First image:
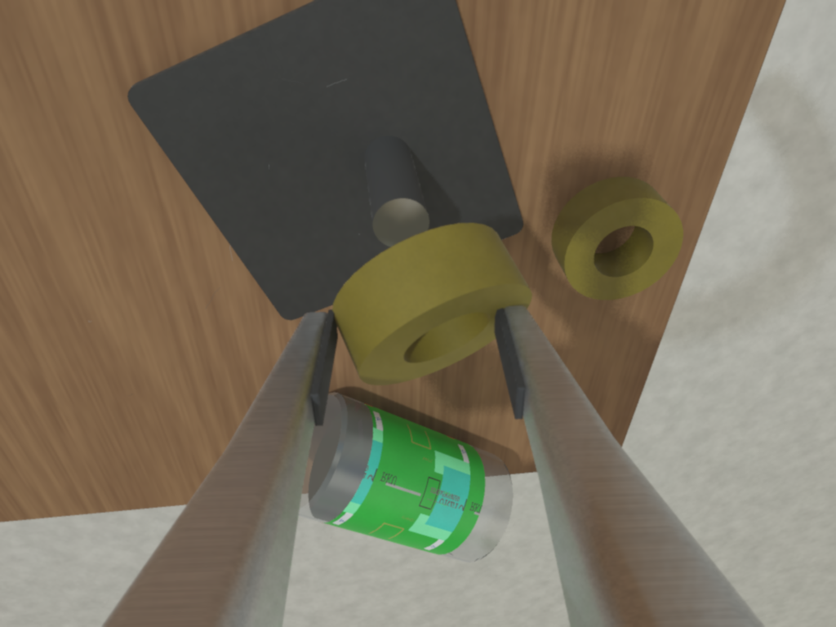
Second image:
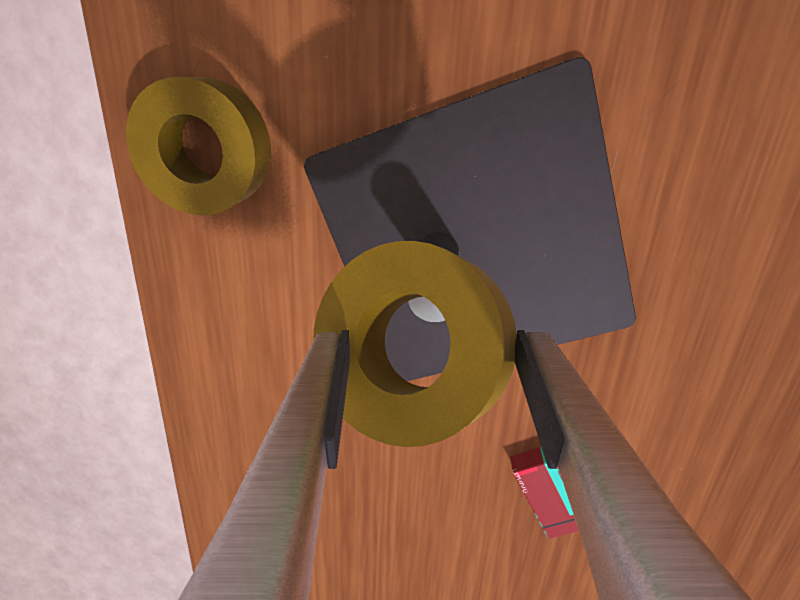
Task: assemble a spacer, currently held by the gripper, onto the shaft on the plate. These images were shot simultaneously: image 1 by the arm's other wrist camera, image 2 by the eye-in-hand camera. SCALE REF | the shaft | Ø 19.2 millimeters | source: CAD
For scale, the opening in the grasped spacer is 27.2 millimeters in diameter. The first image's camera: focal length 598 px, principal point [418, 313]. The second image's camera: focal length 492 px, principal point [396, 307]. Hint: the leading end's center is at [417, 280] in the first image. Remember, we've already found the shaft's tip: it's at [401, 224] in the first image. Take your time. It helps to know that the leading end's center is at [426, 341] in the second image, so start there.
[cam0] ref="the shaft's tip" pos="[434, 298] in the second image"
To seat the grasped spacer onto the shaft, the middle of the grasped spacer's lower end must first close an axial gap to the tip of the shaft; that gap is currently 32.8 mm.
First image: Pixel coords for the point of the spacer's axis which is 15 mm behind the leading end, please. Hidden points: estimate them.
[439, 323]
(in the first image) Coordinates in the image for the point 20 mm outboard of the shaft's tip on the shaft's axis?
[407, 256]
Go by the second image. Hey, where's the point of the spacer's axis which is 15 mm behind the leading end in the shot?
[407, 342]
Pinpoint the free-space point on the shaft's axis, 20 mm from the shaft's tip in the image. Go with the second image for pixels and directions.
[432, 323]
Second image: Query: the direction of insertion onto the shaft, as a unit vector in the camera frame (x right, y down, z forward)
[0.10, -0.42, 0.90]
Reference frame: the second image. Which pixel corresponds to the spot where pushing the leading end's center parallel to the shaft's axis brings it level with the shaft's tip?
[430, 297]
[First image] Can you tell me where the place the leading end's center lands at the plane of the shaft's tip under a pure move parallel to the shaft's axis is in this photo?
[405, 224]
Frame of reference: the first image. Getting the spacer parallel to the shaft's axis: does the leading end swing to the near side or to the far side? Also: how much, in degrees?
29° to the far side
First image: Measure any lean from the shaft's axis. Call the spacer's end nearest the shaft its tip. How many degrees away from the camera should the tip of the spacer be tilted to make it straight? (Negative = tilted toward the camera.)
29°
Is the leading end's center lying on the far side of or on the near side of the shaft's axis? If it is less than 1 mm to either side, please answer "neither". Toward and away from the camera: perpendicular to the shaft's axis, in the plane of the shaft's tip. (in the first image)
neither
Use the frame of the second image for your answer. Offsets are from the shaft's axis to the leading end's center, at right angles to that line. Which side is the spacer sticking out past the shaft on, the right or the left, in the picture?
left
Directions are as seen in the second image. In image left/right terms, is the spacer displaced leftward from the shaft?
Yes
